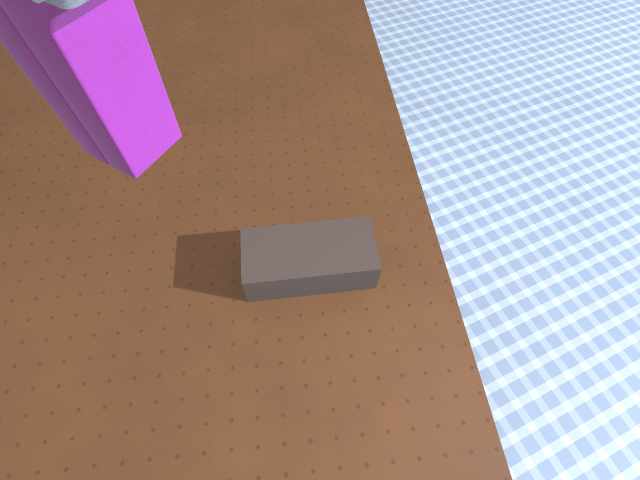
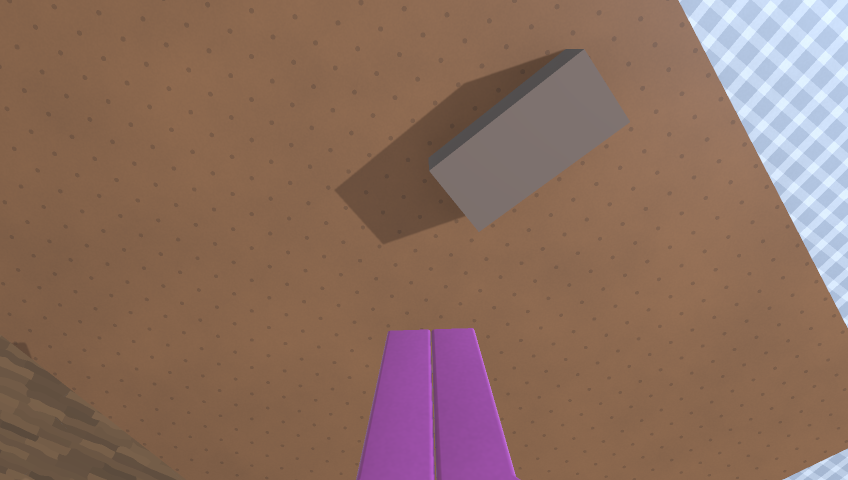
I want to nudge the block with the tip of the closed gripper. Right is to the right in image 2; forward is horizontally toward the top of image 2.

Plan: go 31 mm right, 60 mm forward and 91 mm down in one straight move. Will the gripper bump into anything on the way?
Yes.
